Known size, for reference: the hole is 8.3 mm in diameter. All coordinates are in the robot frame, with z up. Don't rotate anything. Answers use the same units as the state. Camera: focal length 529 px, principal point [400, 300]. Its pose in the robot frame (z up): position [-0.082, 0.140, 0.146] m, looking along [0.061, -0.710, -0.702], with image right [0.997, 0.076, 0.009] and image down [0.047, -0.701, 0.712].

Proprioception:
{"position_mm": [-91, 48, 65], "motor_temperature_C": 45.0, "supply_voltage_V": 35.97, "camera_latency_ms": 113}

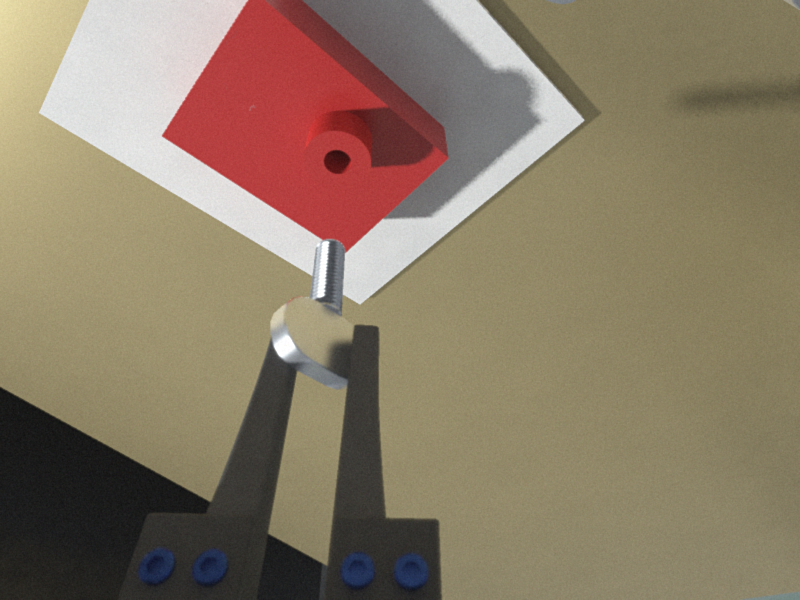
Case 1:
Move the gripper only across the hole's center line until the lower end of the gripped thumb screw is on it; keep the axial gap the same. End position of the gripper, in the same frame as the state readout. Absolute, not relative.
[-92, 55, 65]
